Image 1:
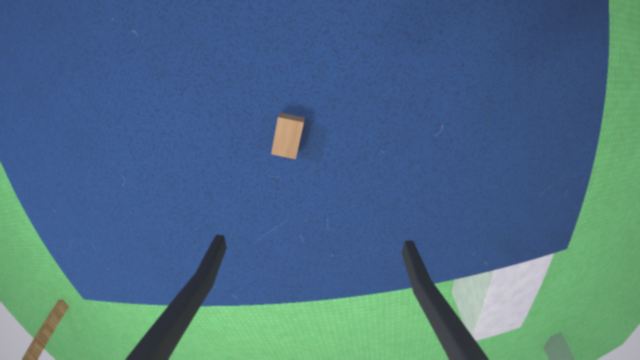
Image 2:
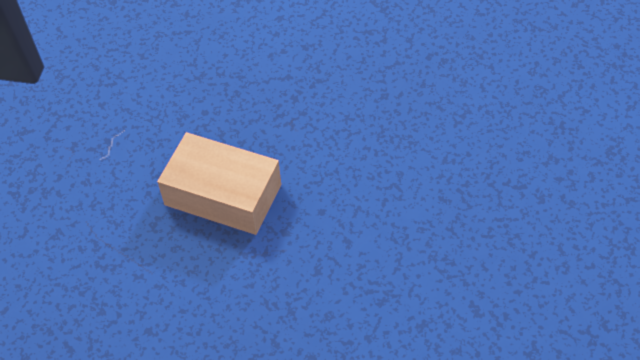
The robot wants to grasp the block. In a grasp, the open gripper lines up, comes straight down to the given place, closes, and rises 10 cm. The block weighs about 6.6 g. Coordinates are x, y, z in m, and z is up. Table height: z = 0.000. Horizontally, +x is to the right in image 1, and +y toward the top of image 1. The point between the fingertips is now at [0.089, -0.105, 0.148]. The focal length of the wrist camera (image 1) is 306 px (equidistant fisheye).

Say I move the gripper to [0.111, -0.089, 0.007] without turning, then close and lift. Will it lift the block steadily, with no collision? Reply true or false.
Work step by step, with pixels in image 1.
Open fingertips: [292, 121] and [392, 125]
Their height above the table: 0.007 m
Way in: a finger hits the block at [286, 128].
Answer: false
